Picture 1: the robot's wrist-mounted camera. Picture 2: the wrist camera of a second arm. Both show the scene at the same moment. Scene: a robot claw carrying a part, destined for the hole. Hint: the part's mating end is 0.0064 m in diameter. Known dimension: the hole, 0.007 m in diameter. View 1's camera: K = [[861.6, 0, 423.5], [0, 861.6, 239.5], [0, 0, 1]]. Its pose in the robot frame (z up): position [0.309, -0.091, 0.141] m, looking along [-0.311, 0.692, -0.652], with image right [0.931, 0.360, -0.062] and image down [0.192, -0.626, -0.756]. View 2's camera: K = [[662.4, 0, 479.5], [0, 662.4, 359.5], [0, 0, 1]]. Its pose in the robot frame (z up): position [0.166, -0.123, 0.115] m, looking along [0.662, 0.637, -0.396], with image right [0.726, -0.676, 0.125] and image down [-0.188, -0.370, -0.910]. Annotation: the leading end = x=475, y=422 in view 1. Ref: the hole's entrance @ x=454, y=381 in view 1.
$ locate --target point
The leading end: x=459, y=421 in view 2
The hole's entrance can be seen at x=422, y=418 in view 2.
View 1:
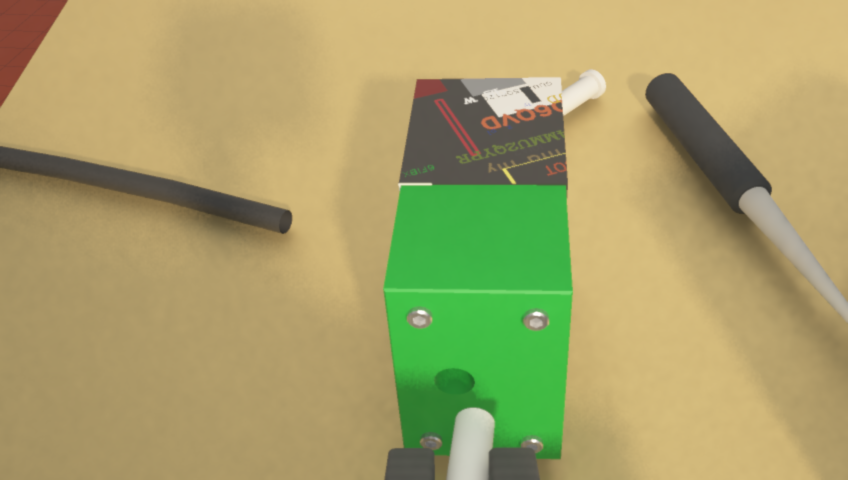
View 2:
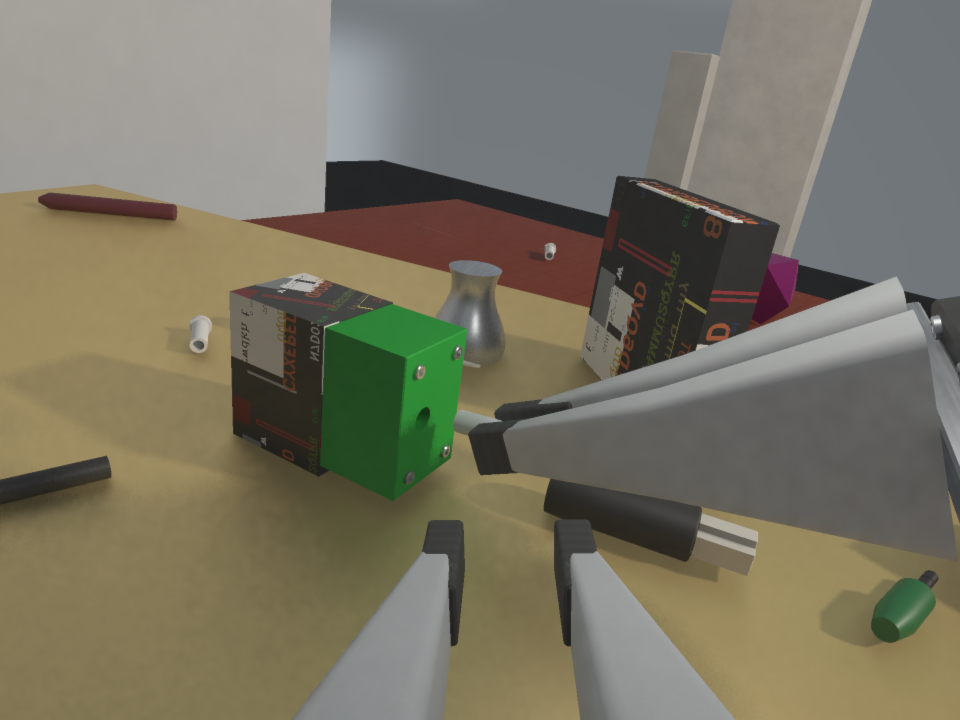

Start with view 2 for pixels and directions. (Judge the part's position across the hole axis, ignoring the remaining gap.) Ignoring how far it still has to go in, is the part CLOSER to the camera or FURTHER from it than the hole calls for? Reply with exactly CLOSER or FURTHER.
FURTHER

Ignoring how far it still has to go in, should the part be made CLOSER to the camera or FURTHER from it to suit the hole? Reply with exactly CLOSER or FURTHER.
CLOSER

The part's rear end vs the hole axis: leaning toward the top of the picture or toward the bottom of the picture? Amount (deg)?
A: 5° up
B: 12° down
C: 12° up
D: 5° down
A

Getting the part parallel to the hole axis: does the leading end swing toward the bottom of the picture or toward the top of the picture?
Up

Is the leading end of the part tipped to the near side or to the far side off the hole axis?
Far side

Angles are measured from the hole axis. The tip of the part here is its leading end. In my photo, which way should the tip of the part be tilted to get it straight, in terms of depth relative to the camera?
Toward the camera
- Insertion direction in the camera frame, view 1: [0.08, -0.65, 0.75]
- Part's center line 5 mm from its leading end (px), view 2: x=475, y=425
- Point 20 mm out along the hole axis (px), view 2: x=484, y=444
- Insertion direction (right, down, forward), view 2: [-0.85, -0.30, 0.42]
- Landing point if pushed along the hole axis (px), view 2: x=431, y=409
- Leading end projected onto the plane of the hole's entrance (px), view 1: x=477, y=376

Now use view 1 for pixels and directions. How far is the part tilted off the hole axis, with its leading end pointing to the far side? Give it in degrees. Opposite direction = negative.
8

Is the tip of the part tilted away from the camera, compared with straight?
Yes
